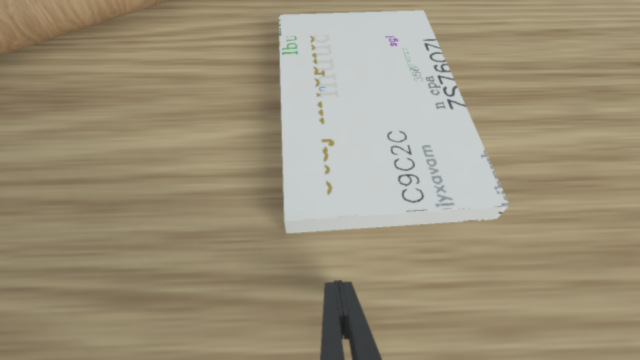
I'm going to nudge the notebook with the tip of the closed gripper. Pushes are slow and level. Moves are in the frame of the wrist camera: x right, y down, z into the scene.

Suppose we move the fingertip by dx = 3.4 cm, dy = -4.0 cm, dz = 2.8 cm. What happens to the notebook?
It slides, and turns counterclockwise by about 10° (seen from above).

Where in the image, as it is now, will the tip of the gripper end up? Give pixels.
(412, 179)

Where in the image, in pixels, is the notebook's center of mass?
(368, 99)
